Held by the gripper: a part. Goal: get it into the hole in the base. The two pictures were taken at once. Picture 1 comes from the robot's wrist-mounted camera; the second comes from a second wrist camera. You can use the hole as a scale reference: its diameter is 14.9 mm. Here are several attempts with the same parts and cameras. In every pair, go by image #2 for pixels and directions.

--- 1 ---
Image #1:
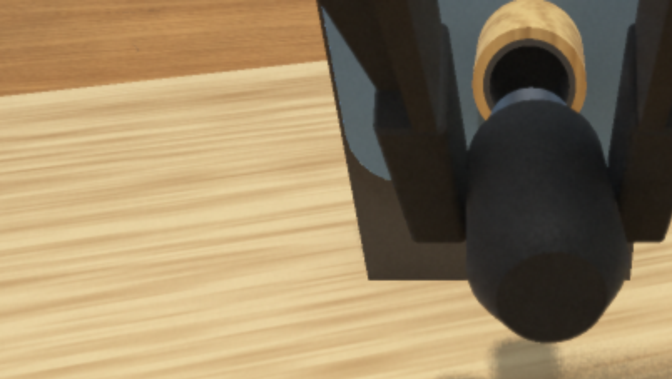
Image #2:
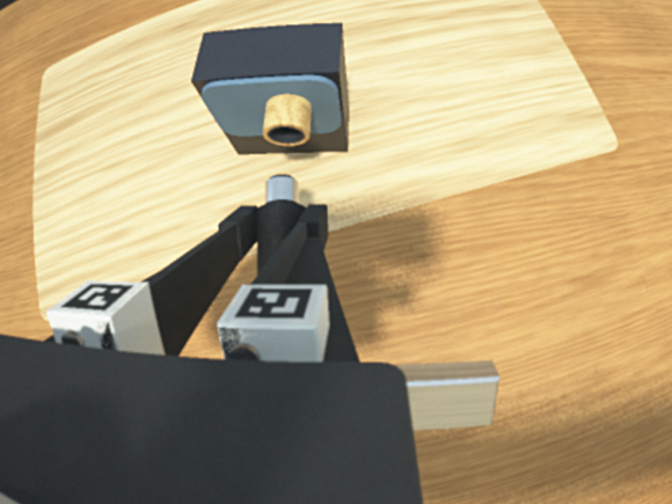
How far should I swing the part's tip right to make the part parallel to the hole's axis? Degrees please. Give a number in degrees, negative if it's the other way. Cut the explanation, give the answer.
3

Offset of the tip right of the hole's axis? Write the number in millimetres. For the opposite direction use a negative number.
0

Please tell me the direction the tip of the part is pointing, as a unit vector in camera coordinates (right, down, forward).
[-0.09, -0.97, 0.24]

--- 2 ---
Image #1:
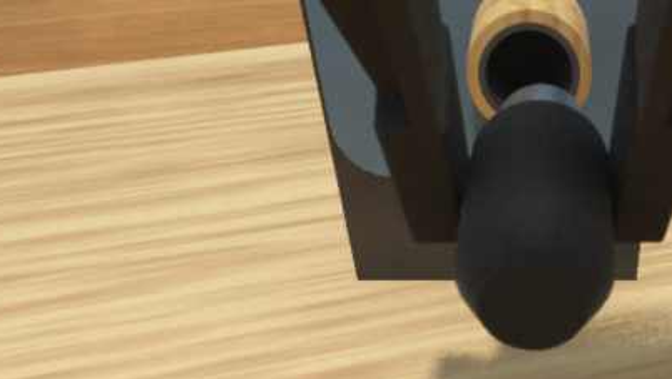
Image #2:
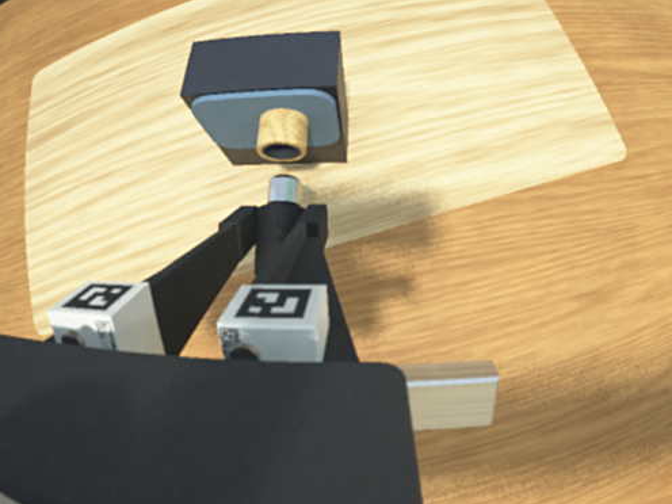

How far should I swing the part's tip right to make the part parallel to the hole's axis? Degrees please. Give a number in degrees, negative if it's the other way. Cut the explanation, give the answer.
-1

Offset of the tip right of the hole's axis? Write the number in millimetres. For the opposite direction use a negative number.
3

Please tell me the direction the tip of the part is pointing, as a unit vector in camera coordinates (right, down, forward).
[0.00, -0.98, 0.20]

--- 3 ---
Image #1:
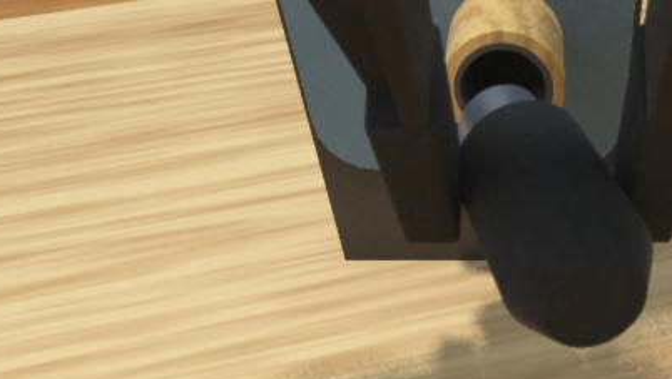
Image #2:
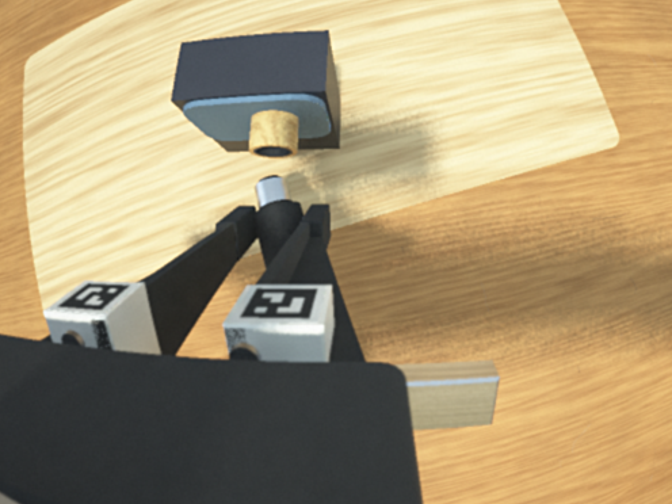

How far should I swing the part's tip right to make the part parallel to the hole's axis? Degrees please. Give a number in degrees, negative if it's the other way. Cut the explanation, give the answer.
15

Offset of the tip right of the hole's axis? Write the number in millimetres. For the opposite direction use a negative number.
-1

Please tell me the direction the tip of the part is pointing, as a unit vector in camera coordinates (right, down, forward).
[-0.31, -0.94, 0.16]

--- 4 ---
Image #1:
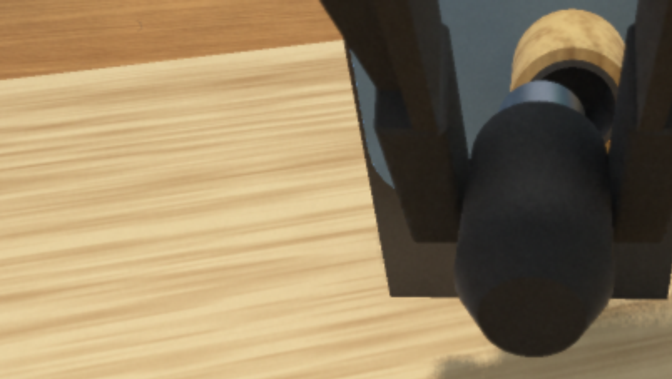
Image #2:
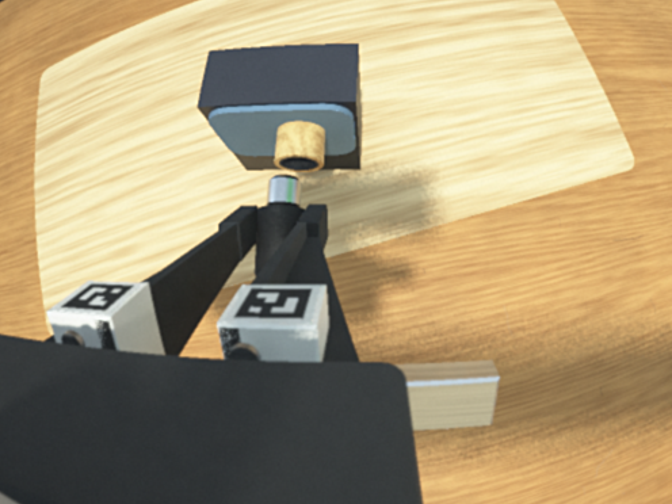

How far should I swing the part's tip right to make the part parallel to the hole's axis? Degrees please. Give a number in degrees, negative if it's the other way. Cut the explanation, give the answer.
0

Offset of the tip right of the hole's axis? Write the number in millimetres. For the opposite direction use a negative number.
-5

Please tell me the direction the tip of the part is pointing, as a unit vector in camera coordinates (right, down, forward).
[0.01, -0.99, 0.16]

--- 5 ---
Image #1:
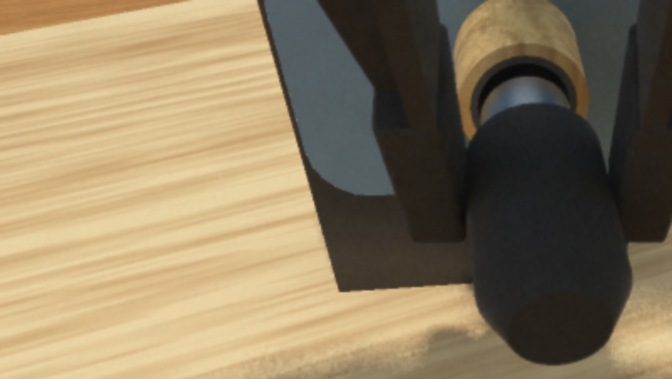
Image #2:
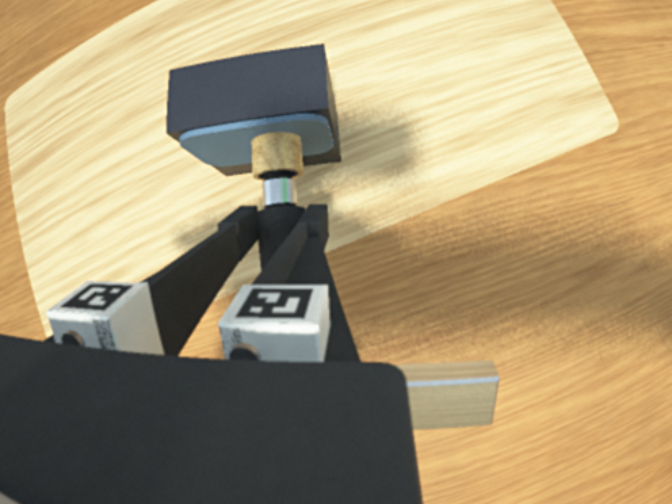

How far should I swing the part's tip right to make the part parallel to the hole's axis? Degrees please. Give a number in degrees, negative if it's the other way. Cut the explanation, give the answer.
0

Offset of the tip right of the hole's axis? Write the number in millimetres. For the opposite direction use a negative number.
0

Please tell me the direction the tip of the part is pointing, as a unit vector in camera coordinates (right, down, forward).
[-0.12, -0.99, 0.08]

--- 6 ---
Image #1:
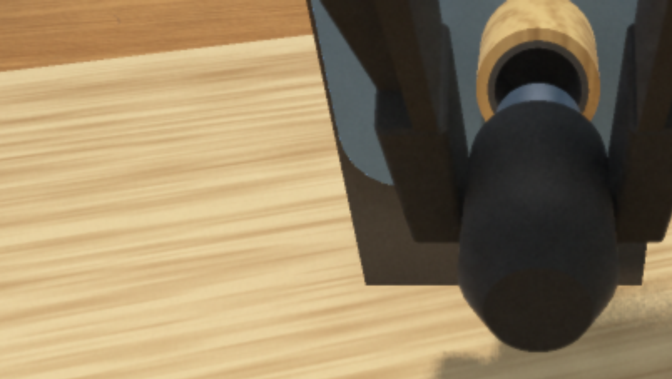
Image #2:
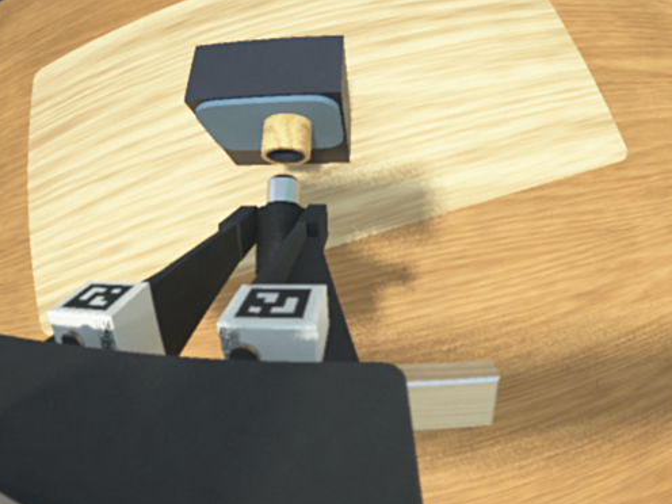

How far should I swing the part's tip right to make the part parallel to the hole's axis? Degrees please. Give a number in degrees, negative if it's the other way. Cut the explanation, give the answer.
0

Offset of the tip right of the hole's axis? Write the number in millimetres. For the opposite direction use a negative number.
0

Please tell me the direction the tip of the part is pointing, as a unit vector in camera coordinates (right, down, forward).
[-0.02, -0.98, 0.19]
